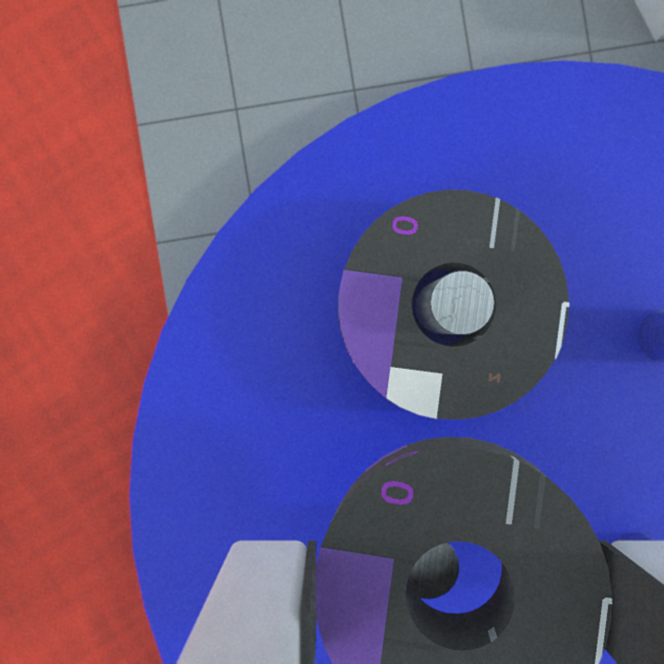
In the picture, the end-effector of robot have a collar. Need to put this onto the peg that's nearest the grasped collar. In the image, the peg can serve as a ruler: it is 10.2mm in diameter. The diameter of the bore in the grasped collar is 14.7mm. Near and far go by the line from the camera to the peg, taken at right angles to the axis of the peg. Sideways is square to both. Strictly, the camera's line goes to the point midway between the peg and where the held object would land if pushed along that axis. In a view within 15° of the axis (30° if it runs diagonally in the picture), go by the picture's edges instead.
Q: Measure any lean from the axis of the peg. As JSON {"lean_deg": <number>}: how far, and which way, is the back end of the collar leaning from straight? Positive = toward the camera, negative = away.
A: {"lean_deg": 4}

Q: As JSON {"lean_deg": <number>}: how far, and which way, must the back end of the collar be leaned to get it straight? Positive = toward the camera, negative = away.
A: {"lean_deg": -4}

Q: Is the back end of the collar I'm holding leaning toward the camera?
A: Yes.

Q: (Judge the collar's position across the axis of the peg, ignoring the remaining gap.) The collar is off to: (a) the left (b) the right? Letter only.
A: b

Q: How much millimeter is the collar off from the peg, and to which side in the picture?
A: 3.9 mm to the right

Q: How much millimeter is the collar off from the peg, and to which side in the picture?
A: 3.9 mm to the right

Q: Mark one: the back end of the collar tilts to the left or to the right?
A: left

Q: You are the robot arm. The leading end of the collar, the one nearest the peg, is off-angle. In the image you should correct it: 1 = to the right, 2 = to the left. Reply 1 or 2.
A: 2

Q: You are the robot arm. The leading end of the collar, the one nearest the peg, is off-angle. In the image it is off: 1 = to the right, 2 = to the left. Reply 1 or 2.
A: 1
